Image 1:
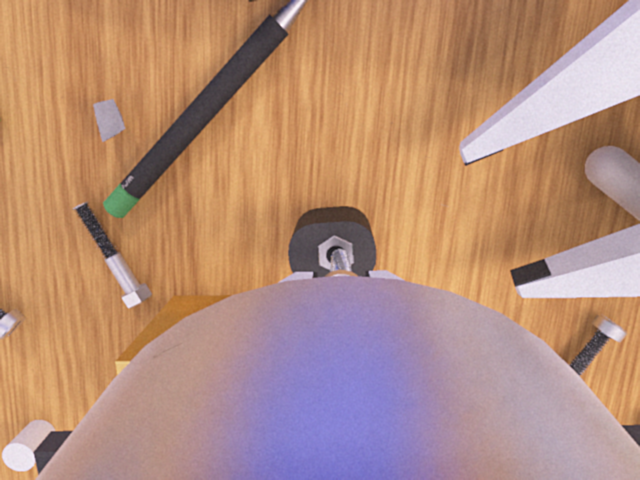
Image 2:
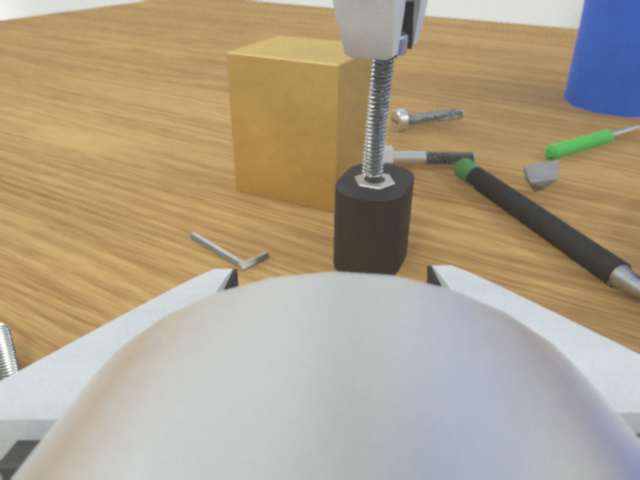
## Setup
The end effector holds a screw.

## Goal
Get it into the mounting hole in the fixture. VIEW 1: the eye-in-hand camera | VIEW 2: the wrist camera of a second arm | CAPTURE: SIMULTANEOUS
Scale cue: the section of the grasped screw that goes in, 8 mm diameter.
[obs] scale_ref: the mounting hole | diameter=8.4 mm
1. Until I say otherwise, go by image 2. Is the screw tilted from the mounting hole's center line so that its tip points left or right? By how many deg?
2 degrees left
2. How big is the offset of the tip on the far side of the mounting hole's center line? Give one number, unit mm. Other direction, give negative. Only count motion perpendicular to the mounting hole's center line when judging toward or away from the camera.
-1.6
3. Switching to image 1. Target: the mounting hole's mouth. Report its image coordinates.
x=335, y=255
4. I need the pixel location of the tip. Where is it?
x=340, y=258
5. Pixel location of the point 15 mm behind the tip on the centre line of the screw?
x=340, y=267
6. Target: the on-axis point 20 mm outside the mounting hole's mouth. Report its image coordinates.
x=335, y=269
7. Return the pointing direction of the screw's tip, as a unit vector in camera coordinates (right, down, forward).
[0.01, -0.22, 0.98]
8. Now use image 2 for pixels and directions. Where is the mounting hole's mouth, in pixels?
x=374, y=179
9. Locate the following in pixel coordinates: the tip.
x=372, y=173
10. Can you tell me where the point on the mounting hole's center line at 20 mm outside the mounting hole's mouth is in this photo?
x=377, y=129
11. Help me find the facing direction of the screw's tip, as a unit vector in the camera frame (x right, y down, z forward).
[-0.04, 0.86, 0.51]
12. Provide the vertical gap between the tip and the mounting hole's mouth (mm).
2.9
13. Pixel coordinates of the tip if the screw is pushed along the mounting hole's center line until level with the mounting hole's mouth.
x=371, y=180
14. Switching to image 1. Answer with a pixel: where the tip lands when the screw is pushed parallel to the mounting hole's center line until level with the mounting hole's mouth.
x=340, y=256
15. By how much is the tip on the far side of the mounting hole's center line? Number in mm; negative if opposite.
0.5
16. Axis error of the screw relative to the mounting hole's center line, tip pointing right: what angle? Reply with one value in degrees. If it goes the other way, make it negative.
0
